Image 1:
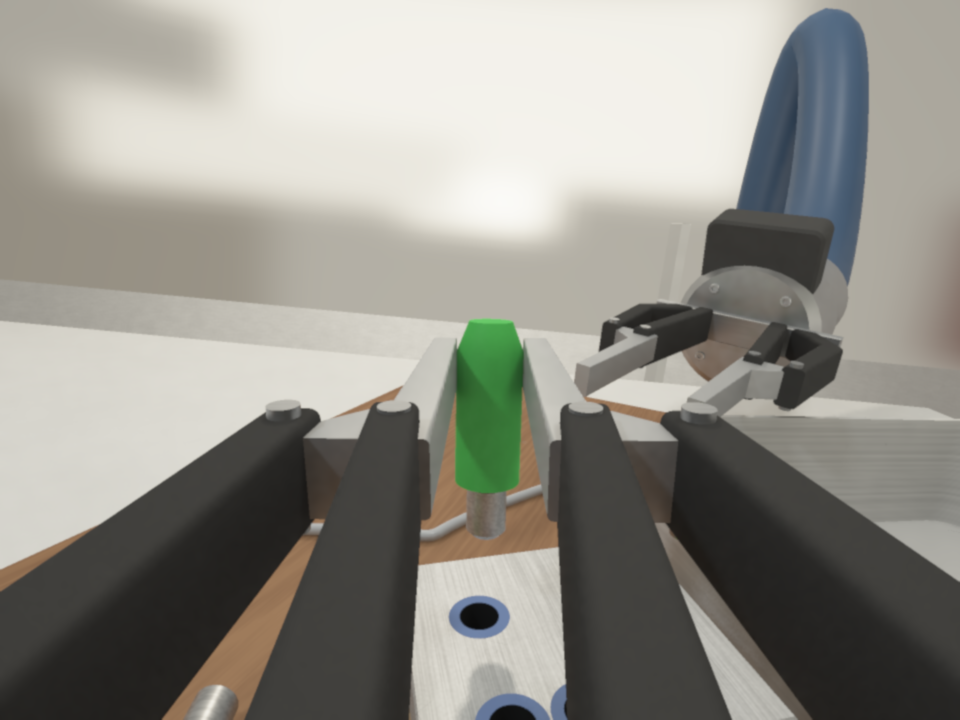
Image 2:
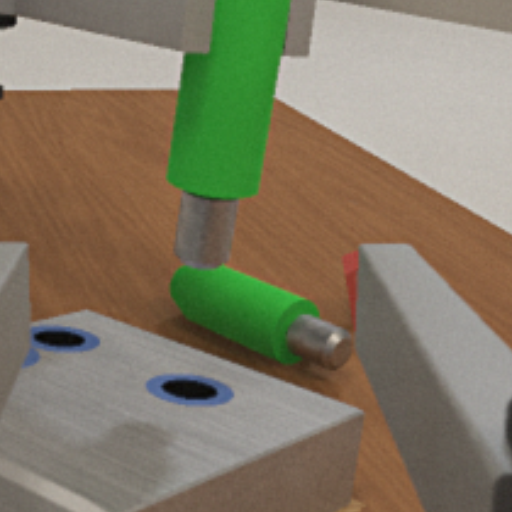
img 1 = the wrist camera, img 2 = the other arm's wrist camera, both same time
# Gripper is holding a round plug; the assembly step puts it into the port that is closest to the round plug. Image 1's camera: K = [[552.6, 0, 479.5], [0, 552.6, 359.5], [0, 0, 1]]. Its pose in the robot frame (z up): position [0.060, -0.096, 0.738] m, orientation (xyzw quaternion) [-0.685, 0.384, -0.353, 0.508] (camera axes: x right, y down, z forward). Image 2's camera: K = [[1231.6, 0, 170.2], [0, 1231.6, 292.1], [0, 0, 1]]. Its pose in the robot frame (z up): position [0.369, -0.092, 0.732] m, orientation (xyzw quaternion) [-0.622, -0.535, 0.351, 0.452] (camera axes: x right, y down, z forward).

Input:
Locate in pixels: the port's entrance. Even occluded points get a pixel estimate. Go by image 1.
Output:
[479, 616]

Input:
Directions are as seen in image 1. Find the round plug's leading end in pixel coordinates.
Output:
[485, 532]

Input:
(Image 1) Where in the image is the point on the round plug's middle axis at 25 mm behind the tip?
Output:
[488, 436]

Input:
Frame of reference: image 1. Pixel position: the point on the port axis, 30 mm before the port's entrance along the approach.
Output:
[479, 511]

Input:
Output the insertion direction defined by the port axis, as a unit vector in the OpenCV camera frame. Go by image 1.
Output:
[0.00, 0.97, 0.25]

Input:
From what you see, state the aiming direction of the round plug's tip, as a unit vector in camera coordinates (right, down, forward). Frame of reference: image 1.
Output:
[-0.02, 0.98, 0.18]

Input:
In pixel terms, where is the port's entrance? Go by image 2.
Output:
[189, 389]

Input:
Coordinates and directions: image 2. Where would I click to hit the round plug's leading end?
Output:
[200, 262]

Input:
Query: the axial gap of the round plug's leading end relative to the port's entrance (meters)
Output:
0.0238

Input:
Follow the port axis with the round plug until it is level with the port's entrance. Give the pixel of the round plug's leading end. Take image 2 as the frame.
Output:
[184, 392]

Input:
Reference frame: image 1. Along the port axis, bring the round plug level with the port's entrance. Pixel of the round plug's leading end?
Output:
[485, 614]

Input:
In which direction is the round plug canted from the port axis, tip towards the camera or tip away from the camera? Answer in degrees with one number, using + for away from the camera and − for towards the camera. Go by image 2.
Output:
4

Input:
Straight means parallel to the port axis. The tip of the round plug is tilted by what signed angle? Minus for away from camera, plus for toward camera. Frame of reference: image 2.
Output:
-4°

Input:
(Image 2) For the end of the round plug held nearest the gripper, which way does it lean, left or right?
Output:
right

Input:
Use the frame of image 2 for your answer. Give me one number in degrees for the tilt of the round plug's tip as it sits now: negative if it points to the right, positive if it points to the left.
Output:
+2°

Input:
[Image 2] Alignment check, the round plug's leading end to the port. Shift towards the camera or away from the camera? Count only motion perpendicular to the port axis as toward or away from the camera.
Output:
away

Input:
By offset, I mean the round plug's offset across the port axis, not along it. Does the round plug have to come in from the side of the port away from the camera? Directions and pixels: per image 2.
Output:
No

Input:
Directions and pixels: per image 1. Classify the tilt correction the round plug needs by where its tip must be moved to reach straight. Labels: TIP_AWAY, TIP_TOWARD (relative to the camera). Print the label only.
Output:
TIP_AWAY
